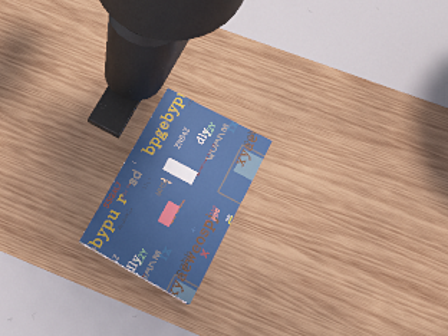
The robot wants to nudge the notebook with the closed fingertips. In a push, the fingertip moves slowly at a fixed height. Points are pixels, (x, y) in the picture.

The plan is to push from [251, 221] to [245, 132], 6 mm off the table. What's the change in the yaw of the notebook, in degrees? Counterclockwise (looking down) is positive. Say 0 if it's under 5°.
15
